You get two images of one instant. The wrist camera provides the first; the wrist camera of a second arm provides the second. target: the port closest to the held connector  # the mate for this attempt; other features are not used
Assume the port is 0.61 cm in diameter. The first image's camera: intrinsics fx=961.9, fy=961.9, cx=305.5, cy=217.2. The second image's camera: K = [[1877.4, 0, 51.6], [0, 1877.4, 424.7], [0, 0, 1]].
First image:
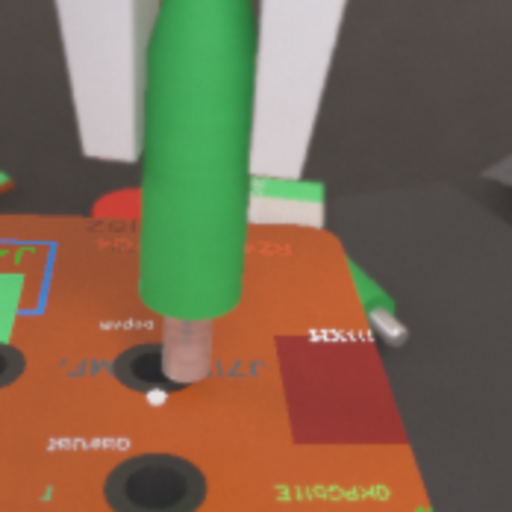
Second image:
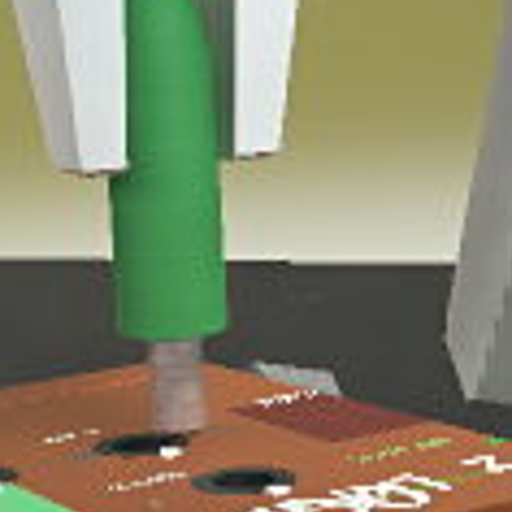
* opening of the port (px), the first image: (156, 367)
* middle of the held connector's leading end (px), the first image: (185, 373)
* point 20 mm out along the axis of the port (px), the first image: (163, 215)
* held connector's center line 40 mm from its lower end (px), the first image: (206, 34)
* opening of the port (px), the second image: (141, 444)
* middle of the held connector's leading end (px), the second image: (179, 433)
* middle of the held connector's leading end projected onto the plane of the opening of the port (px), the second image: (180, 443)
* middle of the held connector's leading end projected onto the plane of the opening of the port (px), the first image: (185, 380)

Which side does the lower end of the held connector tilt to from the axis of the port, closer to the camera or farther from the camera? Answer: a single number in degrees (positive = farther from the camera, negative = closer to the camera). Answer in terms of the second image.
1

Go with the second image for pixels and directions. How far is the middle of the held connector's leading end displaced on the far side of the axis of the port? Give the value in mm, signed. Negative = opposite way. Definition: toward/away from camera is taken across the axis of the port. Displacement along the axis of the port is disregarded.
-0.6

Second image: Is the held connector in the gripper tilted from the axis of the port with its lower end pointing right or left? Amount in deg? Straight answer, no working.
0 deg
